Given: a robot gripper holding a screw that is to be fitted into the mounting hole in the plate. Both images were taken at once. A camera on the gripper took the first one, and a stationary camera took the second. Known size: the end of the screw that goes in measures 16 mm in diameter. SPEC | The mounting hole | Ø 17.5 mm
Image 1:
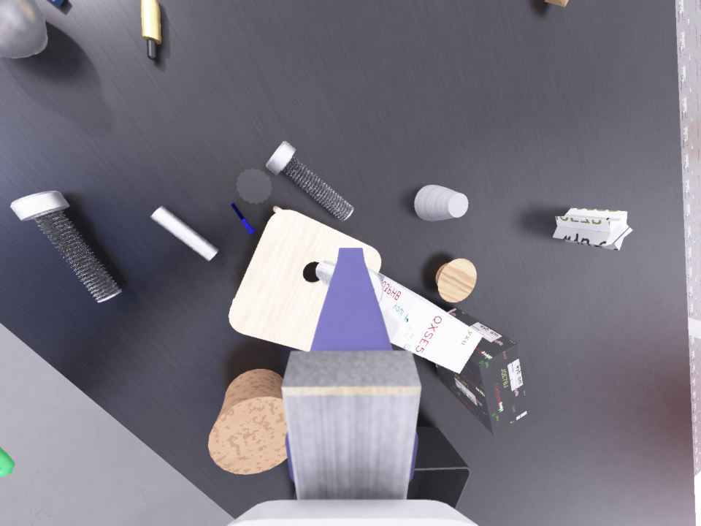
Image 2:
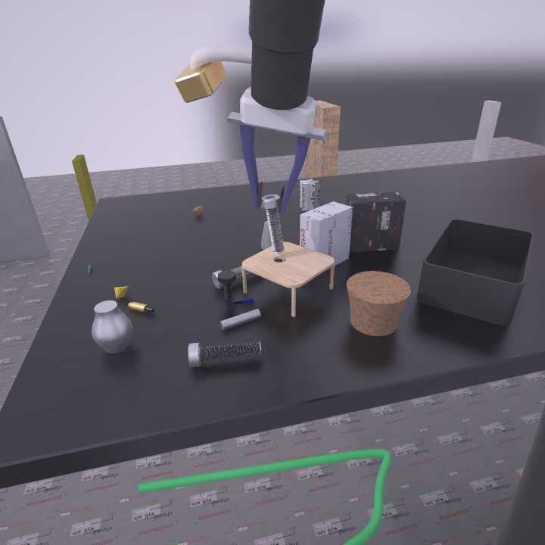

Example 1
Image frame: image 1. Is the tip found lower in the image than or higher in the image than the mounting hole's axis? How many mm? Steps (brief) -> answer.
Tip at (326, 270), mounting hole at (314, 272)
Gap along the axis ≈ 8.5 mm
Pushed straight in, it lands at (323, 267)
Its miss has a component of 4.3 px up in the image
Scale that way ≈ 1.28 px/mm
Offset = 4.3 / 1.28 = 3.4 mm
=> 3.4 mm higher
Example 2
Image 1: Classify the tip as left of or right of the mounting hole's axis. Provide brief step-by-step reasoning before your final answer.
Tip at (326, 270), mounting hole at (314, 272)
Gap along the axis ≈ 8.5 mm
Pushed straight in, it lands at (323, 267)
Its miss has a component of 9.3 px right
Scale that way ≈ 1.31 px/mm
Offset = 9.3 / 1.31 = 7.1 mm
=> right
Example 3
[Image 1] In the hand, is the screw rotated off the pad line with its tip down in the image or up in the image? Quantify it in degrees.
17° down
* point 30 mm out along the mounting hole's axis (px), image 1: (323, 285)
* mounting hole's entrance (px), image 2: (279, 259)
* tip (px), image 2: (278, 251)
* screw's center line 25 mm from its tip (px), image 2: (275, 234)
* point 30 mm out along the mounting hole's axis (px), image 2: (279, 238)
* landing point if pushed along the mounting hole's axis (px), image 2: (278, 256)
